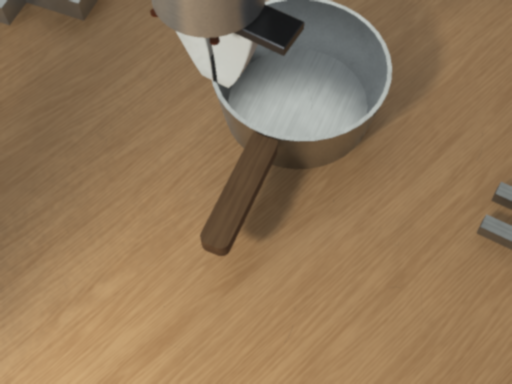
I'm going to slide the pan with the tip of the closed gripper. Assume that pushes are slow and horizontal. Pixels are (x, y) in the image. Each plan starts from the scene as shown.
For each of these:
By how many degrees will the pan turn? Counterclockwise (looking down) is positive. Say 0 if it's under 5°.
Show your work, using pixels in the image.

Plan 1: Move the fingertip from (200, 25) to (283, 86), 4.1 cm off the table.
Center of mass: (296, 96)
Looking along the push, its line passes 1.2 cm right of the center of mass.
Pushing on the right turns it counterclockwise.
Answer: 9

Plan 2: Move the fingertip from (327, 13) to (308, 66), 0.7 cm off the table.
Center of mass: (296, 96)
The line of the push goes through the center of mass.
That leaves almost no lever to turn it.
Answer: 0

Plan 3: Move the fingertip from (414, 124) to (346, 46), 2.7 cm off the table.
Center of mass: (296, 96)
Looking along the push, its line passes 6.5 cm right of the center of mass.
Pushing on the right turns it counterclockwise.
Answer: 39
